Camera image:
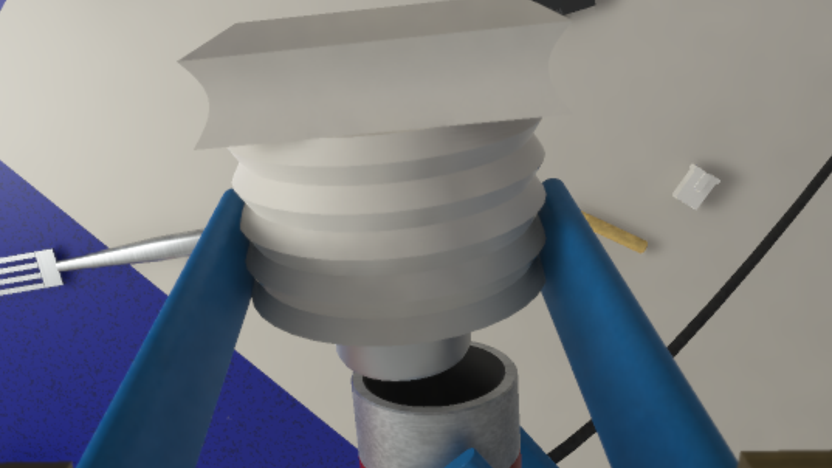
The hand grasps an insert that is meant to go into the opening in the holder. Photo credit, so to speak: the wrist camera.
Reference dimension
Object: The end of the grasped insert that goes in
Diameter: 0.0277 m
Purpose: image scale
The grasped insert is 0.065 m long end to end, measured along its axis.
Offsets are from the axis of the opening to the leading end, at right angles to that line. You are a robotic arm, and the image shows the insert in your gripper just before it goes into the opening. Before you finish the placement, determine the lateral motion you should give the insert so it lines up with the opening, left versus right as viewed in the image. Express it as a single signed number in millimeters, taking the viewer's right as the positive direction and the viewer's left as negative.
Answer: +5.8 mm

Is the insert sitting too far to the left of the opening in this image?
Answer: Yes

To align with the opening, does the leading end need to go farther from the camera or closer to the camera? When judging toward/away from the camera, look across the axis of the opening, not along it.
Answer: farther

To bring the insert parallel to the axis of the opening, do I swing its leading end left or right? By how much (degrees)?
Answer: left, 0.4°

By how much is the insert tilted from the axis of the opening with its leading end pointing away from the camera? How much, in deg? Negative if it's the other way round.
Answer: 5.0

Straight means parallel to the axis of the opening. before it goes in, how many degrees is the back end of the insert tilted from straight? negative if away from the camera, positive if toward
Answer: +5.0°

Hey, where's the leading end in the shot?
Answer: (403, 346)

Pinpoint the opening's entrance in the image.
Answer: (433, 371)

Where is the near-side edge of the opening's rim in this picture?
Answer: (436, 404)

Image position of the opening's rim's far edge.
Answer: (429, 343)

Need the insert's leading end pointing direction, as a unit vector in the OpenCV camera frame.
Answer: [0.10, 0.92, 0.37]

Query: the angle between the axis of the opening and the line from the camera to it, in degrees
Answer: 63.6°

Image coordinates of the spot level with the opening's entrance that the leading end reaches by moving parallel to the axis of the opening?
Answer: (407, 386)
